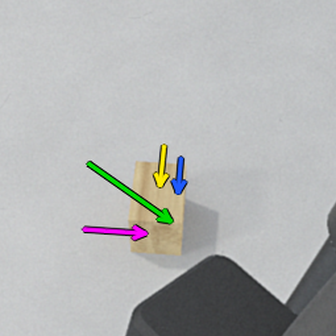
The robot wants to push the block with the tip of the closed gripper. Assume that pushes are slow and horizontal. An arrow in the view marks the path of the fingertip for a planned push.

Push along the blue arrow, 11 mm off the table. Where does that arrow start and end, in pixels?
From (181, 158) to (178, 192)

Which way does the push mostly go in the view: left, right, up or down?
down

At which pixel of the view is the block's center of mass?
(158, 208)

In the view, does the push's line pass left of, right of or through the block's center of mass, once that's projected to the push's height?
Right of it

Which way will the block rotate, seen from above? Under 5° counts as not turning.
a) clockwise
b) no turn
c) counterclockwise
a
